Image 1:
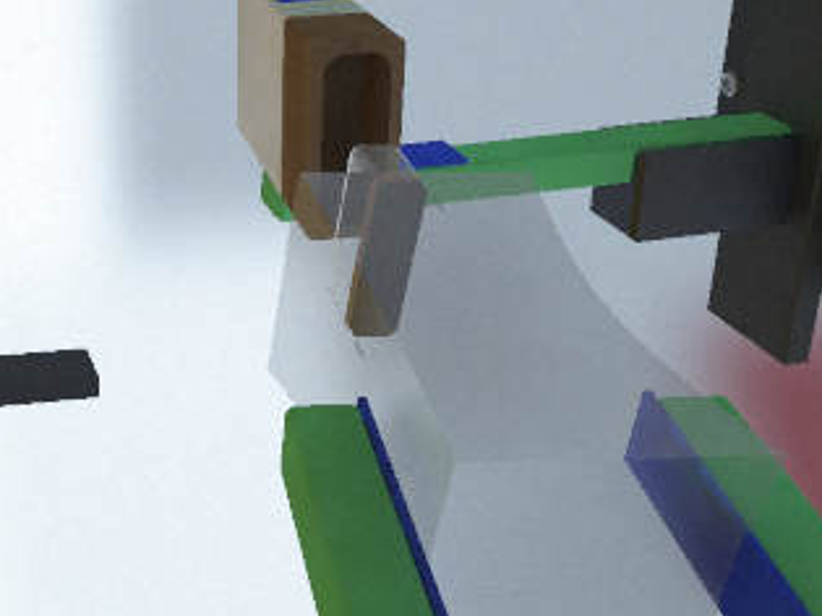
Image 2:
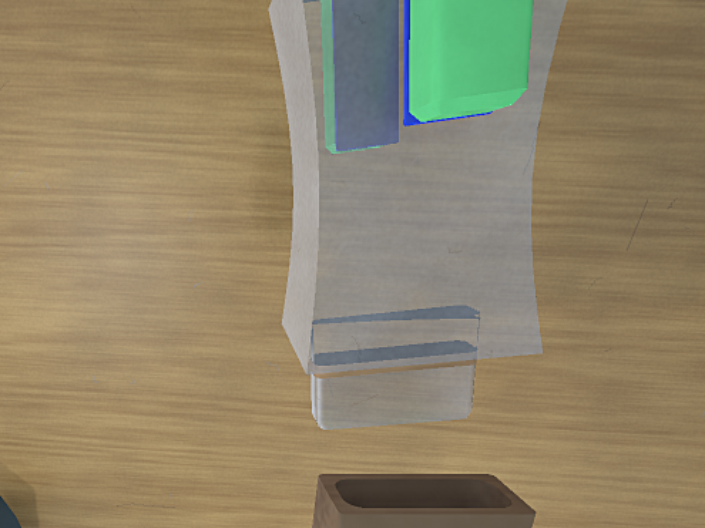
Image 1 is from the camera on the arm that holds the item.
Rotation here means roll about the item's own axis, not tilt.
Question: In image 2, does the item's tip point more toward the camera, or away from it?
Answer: away
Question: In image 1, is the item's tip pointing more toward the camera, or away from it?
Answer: away
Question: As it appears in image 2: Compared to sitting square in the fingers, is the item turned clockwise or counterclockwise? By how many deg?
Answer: 4° clockwise
